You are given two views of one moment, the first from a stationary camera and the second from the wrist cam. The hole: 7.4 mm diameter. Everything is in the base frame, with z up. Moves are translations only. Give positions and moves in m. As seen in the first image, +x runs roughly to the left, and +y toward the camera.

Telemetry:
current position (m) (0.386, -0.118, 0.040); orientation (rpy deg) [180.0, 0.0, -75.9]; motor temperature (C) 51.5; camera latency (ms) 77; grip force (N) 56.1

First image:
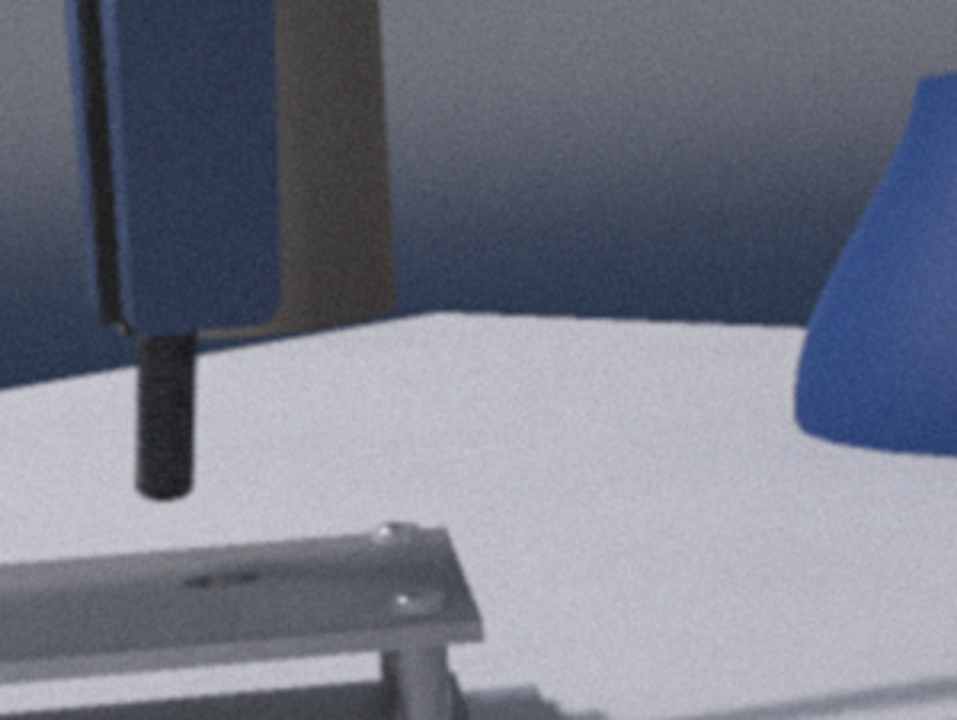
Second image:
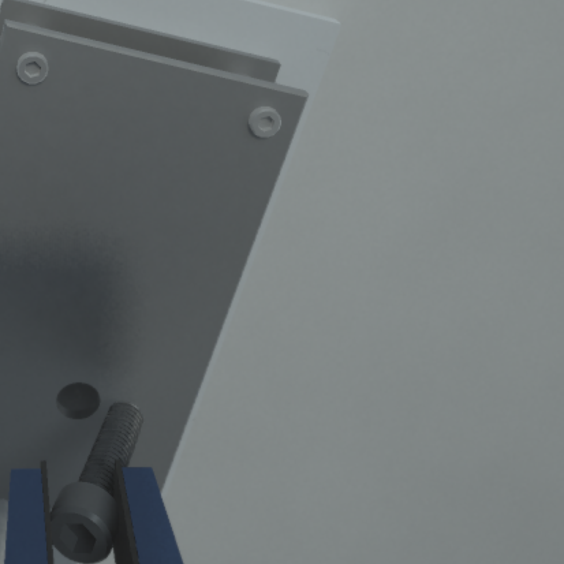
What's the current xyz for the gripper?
(0.386, -0.118, 0.040)

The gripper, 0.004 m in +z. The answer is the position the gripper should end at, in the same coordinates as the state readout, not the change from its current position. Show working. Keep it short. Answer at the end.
Now at (0.386, -0.118, 0.040)
Move by (0.000, 0.000, 0.004)
x: 0.386 + 0.000 = 0.386
y: -0.118 + 0.000 = -0.118
z: 0.040 + 0.004 = 0.044
Final answer: (0.386, -0.118, 0.044)

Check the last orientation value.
[180.0, 0.0, -75.9]
